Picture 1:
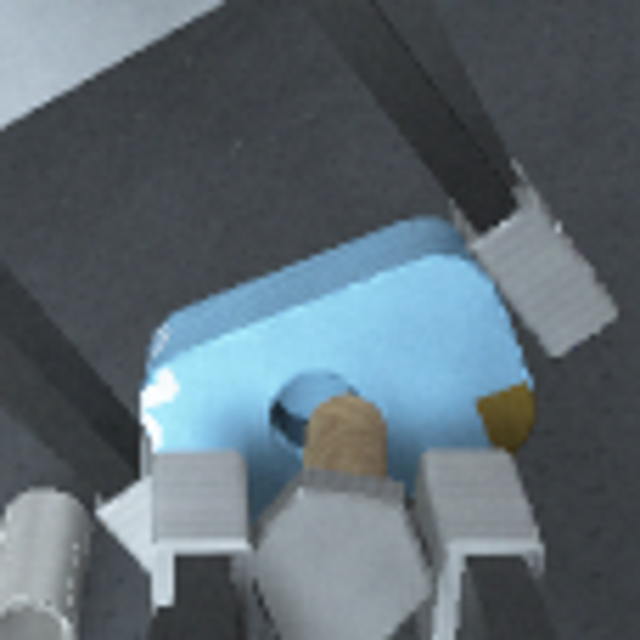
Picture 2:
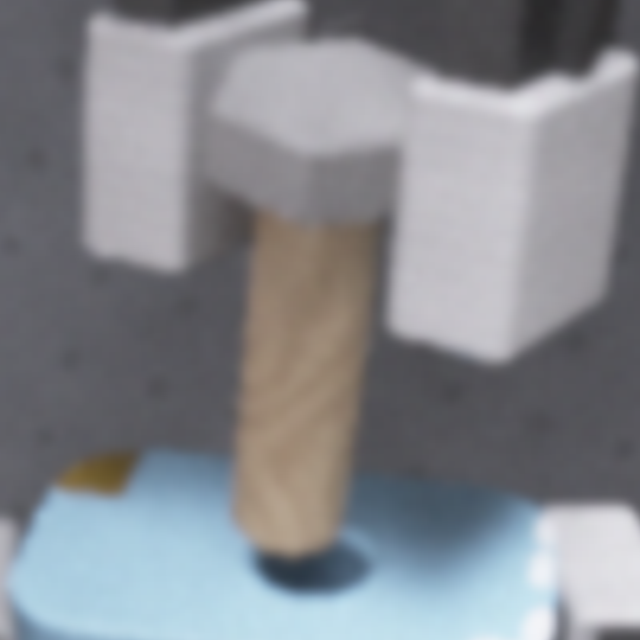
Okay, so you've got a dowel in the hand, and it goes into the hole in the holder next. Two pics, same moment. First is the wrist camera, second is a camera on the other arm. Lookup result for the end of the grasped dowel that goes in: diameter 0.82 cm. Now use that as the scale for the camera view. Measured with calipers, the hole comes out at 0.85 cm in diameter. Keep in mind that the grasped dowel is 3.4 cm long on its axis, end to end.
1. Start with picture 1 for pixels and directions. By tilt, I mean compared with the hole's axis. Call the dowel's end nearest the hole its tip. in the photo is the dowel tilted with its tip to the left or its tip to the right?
right

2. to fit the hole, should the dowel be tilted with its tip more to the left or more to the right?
left

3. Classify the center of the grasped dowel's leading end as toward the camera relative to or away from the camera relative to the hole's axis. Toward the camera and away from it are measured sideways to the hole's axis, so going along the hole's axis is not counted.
away

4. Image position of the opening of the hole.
(316, 414)

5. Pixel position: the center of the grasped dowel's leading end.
(346, 432)

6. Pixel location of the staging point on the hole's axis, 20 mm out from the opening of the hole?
(327, 490)

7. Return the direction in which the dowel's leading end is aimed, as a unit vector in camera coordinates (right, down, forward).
[0.17, -0.37, 0.91]

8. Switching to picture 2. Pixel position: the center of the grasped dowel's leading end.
(286, 517)

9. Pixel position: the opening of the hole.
(312, 559)

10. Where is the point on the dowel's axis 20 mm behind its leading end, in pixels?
(312, 283)

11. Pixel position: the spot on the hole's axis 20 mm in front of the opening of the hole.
(319, 317)

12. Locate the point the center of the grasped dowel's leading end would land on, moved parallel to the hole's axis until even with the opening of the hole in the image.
(286, 536)

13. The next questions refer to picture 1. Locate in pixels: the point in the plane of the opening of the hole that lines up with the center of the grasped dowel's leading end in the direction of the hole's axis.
(345, 426)

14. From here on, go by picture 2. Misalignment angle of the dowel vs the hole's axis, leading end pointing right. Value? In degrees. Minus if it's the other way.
-4

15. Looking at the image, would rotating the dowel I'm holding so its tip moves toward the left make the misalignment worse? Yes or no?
Yes
